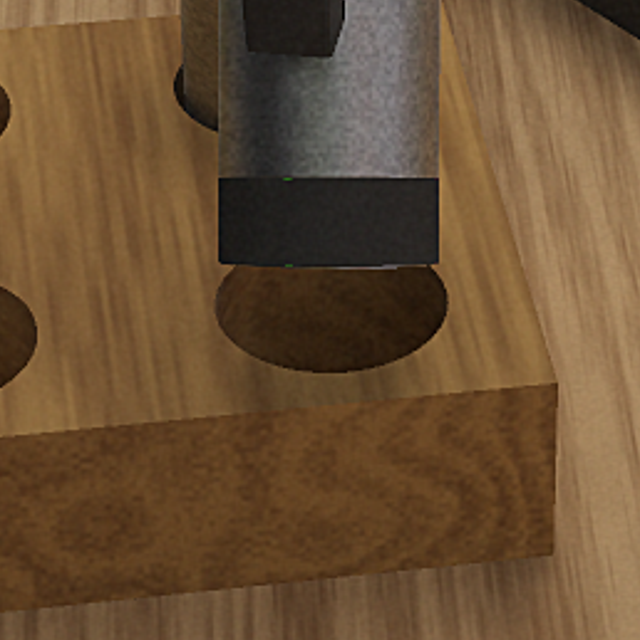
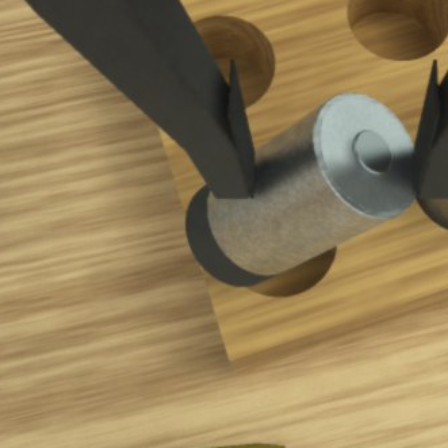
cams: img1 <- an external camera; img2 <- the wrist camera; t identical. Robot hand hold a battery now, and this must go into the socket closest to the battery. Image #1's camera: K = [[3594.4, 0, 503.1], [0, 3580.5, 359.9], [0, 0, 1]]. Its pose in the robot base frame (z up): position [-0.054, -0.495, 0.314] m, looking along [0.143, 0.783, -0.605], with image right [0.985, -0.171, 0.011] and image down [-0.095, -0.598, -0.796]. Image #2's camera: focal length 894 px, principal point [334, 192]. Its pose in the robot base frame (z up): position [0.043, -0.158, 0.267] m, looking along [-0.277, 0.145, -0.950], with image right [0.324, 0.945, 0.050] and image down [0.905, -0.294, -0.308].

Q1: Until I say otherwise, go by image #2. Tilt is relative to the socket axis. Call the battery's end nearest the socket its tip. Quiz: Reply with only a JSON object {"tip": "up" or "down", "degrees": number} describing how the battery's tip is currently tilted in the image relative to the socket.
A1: {"tip": "down", "degrees": 5}
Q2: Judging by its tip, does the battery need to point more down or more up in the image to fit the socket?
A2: up
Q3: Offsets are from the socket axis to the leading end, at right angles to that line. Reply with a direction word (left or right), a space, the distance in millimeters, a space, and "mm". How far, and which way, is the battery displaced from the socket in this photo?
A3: left 10.3 mm
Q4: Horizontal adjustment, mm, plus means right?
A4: 10.3 mm
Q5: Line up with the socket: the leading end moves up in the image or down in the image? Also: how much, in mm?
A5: Up, 2.0 mm
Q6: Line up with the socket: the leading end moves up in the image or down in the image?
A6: Up
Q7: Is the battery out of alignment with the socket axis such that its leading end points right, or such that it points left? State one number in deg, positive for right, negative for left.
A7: -34
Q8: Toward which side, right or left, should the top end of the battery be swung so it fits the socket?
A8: left
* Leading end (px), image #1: [328, 265]
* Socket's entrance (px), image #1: [331, 302]
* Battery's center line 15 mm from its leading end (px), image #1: [329, 138]
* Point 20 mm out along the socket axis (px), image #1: [328, 167]
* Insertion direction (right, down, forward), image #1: [-0.01, 0.80, 0.61]
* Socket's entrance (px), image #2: [279, 240]
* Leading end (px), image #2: [234, 233]
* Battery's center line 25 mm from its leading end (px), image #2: [295, 197]
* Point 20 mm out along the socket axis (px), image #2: [278, 217]
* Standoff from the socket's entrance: 13.1 mm
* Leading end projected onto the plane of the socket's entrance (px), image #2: [237, 247]
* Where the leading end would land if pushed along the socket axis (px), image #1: [330, 353]
